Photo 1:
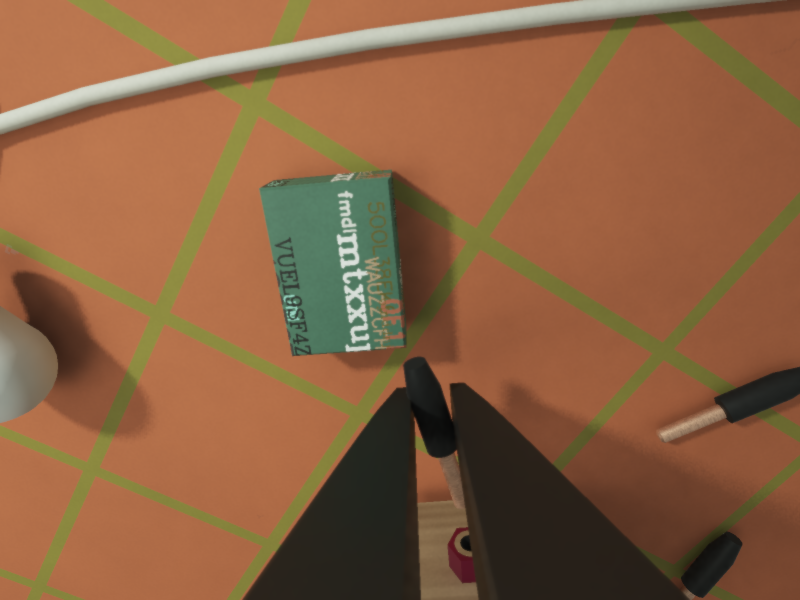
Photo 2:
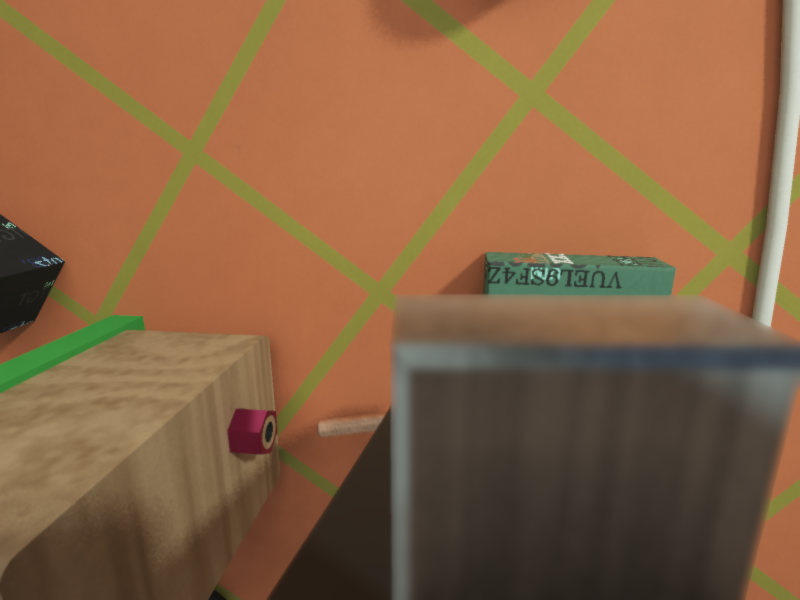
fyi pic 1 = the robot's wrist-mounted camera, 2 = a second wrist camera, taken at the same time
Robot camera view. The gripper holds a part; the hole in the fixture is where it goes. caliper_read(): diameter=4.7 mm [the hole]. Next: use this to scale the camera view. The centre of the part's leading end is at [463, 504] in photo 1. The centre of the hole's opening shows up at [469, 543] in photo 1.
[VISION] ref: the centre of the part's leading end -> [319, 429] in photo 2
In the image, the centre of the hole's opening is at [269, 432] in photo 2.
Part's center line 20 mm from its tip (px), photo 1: [440, 438]
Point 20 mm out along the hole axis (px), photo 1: [465, 479]
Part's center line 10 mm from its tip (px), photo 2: [361, 424]
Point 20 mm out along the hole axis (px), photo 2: [354, 437]
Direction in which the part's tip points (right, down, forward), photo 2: [-0.97, 0.16, 0.18]
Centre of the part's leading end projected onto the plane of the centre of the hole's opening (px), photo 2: [270, 425]
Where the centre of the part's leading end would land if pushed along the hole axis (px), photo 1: [465, 539]
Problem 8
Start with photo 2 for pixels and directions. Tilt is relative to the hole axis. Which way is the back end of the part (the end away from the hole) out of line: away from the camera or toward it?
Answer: Toward it
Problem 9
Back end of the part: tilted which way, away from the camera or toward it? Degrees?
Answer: Toward the camera, 6°
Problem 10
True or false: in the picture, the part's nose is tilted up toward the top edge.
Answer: False
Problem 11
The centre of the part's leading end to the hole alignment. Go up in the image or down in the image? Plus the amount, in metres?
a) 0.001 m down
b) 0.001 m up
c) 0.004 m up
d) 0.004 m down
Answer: a
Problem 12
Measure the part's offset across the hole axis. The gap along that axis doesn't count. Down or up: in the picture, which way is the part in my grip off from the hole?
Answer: up
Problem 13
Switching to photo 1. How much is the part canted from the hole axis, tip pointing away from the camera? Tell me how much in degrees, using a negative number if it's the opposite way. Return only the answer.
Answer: +1
